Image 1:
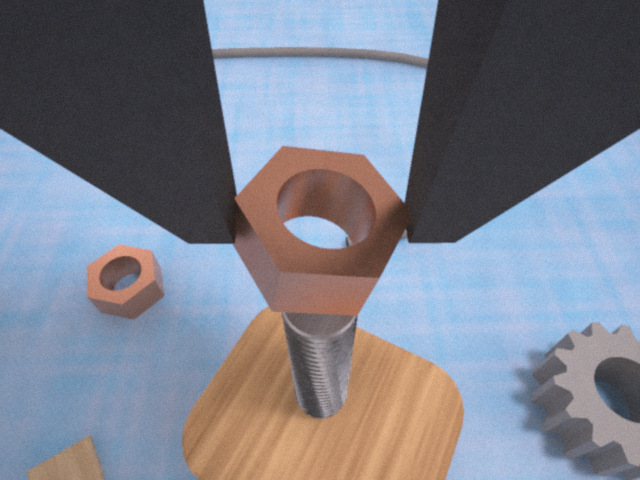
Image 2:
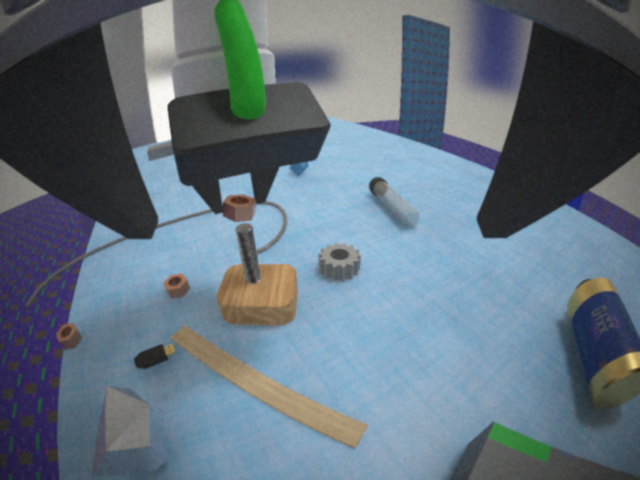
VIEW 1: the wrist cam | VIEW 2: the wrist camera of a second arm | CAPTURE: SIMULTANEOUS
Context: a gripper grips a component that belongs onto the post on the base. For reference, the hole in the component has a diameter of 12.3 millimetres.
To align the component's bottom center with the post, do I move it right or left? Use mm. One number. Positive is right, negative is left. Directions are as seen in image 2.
1.6
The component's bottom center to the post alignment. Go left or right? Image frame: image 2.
Right
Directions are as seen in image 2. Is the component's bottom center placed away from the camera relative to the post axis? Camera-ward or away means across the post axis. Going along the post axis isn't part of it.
Yes
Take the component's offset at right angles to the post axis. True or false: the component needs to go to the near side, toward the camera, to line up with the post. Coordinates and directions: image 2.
True
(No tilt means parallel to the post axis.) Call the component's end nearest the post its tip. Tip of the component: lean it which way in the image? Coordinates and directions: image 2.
Right
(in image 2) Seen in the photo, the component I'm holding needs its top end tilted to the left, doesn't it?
Yes
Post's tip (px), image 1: (320, 301)
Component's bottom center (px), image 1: (313, 251)
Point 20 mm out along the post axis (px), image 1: (319, 216)
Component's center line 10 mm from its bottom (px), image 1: (326, 207)
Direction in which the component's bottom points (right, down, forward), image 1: [-0.18, 0.56, 0.81]
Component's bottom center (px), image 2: (239, 214)
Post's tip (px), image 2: (243, 227)
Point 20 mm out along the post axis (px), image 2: (239, 199)
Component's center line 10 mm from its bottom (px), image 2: (239, 200)
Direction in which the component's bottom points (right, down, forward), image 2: [-0.16, 0.87, 0.48]
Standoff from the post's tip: 7.4 mm
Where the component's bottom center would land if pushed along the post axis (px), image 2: (240, 224)
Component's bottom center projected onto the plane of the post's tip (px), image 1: (313, 278)
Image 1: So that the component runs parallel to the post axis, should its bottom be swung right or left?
Right
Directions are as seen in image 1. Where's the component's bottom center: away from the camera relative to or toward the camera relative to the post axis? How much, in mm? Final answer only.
Away, 4.0 mm
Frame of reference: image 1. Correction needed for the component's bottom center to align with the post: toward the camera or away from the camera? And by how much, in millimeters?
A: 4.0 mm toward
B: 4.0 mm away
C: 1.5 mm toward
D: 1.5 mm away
A
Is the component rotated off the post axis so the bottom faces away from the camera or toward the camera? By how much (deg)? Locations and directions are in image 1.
Away, 2°
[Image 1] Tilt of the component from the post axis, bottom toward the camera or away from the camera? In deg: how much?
Away, 2°
